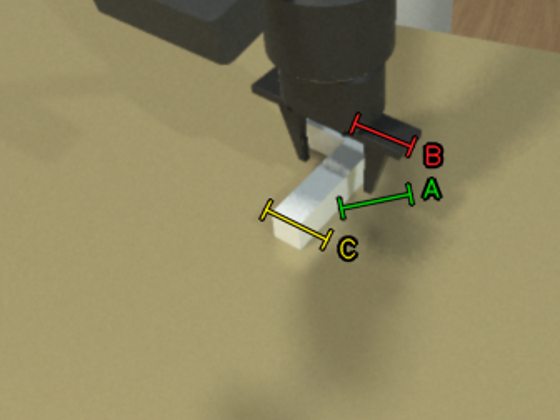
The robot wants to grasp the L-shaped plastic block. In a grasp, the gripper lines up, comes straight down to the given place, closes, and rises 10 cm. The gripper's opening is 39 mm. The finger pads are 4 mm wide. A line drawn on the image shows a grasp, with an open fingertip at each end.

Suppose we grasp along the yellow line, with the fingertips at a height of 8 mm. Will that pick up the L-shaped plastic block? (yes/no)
yes
